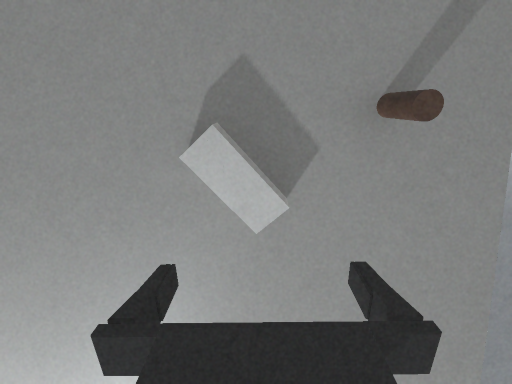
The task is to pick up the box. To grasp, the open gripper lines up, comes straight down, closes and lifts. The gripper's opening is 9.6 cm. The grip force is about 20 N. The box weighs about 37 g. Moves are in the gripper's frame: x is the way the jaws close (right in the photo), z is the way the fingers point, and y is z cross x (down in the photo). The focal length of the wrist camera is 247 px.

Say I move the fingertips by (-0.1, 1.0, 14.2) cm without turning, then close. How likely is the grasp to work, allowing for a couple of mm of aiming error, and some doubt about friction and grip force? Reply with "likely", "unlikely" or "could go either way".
likely

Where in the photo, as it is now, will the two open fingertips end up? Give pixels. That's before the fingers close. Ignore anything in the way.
(217, 199) and (303, 197)
